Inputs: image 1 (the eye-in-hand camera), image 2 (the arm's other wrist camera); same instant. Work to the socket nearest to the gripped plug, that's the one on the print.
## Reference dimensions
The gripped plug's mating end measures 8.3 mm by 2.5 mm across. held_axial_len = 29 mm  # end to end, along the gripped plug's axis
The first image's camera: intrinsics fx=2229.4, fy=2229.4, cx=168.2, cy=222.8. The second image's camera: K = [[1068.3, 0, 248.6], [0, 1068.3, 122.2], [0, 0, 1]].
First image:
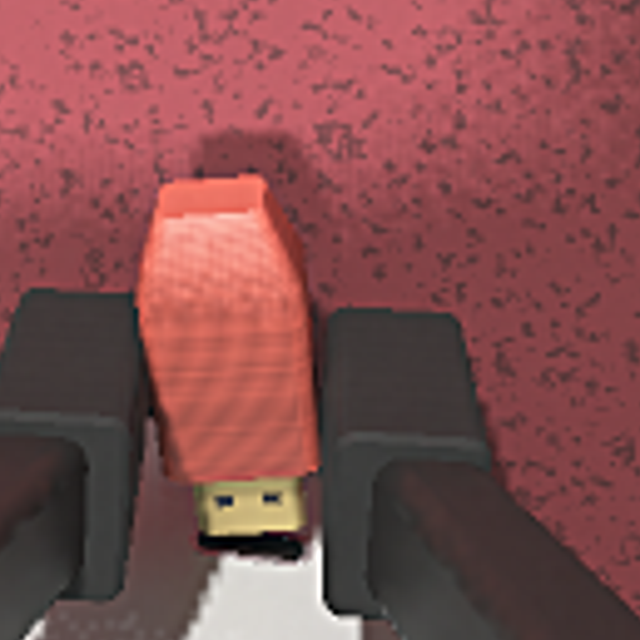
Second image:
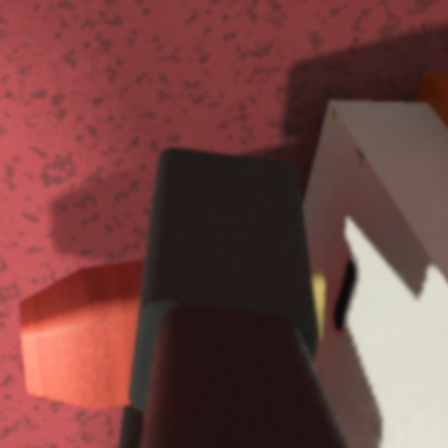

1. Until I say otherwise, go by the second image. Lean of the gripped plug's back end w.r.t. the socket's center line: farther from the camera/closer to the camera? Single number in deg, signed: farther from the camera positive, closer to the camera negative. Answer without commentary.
7

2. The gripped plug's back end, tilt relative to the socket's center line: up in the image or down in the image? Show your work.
Tip at (321, 304)
20 mm back along its center line: (118, 334)
If it were straight, that would be at (120, 312)
The difference has a component of 22.0 px down in the image
At about 10.92 px/mm, that's 22.0 / 10.92 = 2.0 mm
Its back end leans asin(2.0 / 20) = 6° that way, so its tip points up in the image
Answer: Down

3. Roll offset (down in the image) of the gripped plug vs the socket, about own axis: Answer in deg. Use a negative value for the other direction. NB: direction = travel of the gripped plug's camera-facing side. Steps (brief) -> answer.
Across its tip, its midline runs from (319, 337) to (323, 270)
Matched to the socket, that would run from (318, 335) to (324, 272)
So it's rolled about 5° up in the image
Answer: -5

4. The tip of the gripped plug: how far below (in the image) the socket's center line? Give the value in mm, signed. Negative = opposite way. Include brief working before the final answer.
Tip at (321, 304), socket at (345, 295)
Gap along the axis ≈ 3.1 mm
Pushed straight in, it lands at (350, 303)
Its miss has a component of 8.1 px down in the image
Scale that way ≈ 10.18 px/mm
Offset = 8.1 / 10.18 = 0.8 mm
Answer: 0.8
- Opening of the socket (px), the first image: (251, 544)
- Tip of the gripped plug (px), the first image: (253, 525)
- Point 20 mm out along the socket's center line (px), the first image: (265, 333)
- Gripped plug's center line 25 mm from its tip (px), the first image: (217, 243)
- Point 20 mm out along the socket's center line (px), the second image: (150, 302)
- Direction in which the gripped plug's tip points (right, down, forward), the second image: [0.97, -0.10, 0.22]
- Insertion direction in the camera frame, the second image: [0.95, 0.02, 0.32]
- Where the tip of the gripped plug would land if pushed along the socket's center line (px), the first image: (250, 555)
